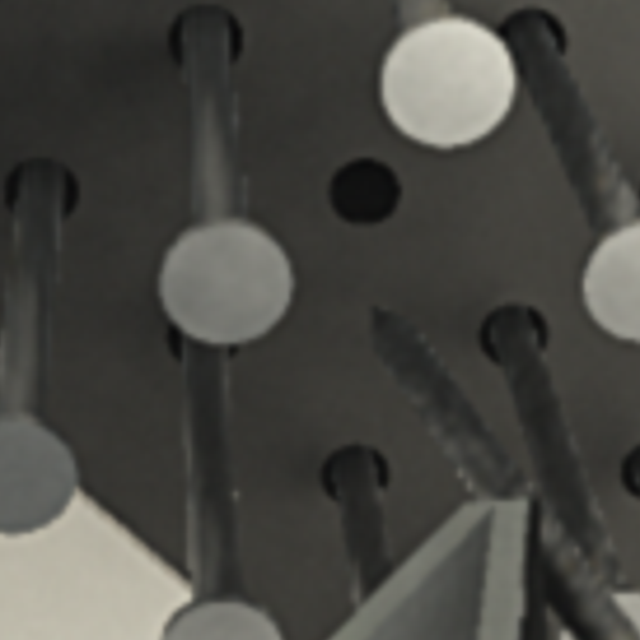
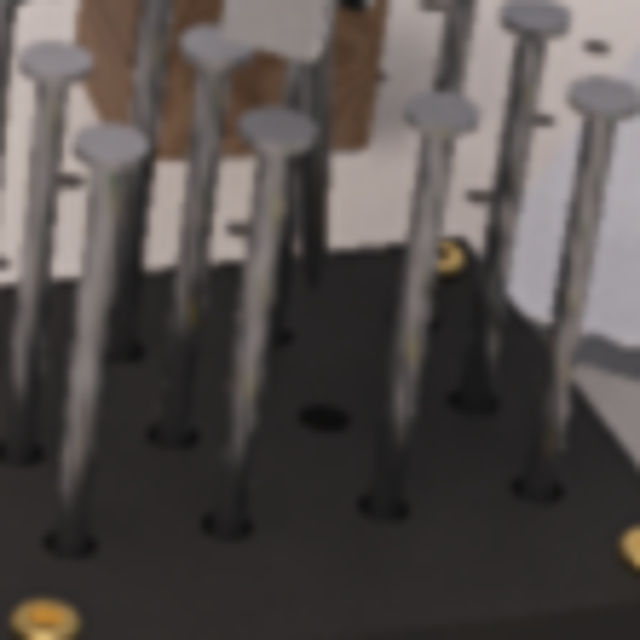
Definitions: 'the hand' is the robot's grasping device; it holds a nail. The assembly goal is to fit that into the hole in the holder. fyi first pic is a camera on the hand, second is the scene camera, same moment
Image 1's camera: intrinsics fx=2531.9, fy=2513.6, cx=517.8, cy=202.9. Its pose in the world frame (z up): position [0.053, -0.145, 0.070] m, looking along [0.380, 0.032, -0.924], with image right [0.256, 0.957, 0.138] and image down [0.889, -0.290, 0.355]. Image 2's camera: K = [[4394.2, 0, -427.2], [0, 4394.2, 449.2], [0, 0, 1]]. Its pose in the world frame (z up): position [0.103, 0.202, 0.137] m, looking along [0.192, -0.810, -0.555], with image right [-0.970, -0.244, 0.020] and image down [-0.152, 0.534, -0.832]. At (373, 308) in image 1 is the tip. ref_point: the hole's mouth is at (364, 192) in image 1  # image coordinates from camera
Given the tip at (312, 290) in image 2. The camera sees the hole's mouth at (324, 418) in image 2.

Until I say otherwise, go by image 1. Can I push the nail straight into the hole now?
No. Tilt the nail's rear end 11° left and 4° towards the camera, pivoting on its tip. Shift the nail 1.1 mm right and 2.8 mm towards the camera. Then slide it straight in.
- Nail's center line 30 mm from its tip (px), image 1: (537, 539)
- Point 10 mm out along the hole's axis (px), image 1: (377, 247)
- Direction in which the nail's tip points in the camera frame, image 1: [-0.33, -0.37, 0.87]
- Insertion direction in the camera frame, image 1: [-0.14, -0.36, 0.92]
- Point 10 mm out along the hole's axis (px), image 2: (336, 328)
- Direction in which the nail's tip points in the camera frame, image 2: [0.10, 0.73, 0.68]
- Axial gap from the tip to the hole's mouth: 12.8 mm
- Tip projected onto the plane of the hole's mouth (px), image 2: (296, 406)
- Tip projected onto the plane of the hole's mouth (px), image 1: (357, 233)

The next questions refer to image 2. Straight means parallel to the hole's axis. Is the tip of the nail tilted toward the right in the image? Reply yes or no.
yes

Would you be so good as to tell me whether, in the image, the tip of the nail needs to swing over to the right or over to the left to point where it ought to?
It needs to swing 5° over to the left.
